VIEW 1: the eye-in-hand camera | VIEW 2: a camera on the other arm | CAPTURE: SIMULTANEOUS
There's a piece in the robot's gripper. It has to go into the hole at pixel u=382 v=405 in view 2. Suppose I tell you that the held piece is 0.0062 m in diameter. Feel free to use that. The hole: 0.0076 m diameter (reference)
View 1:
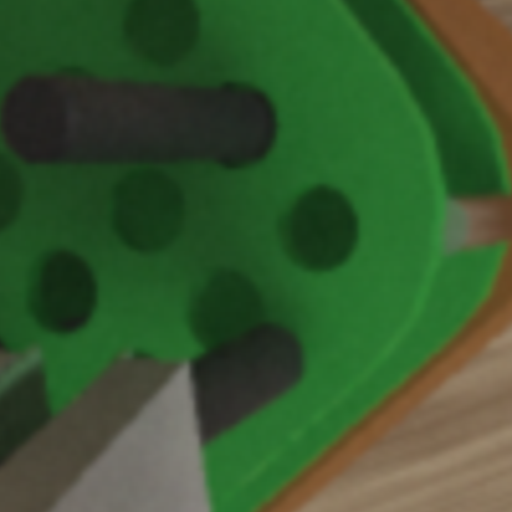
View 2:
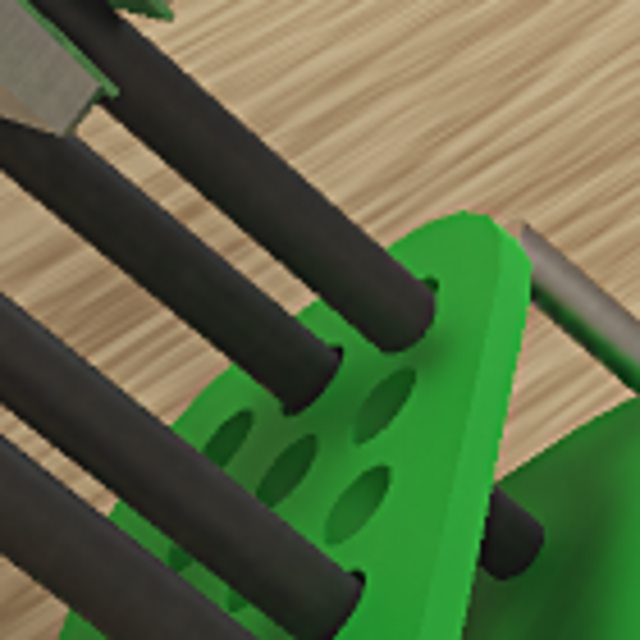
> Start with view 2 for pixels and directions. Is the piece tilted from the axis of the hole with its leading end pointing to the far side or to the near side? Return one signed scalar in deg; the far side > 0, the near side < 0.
+5
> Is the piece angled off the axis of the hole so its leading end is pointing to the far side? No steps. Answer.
yes
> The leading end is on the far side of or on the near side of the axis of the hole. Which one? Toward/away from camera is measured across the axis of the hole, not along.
near side
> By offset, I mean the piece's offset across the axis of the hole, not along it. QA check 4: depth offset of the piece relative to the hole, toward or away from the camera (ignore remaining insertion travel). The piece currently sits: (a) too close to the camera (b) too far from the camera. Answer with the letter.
a
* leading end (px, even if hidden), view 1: (273, 358)
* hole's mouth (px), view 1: (224, 312)
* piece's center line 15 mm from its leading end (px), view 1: (207, 396)
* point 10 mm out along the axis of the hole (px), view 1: (180, 322)
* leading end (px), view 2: (412, 326)
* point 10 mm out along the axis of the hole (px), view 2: (289, 328)
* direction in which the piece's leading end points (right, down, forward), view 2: [0.69, 0.63, 0.35]
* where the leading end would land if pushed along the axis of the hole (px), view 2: (440, 350)
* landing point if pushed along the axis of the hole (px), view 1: (285, 354)
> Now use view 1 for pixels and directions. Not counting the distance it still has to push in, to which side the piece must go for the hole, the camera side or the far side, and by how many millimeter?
To the far side, 4.5 mm.
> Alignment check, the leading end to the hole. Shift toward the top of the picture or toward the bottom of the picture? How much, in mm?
up, 4.8 mm
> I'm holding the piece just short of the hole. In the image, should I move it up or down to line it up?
up
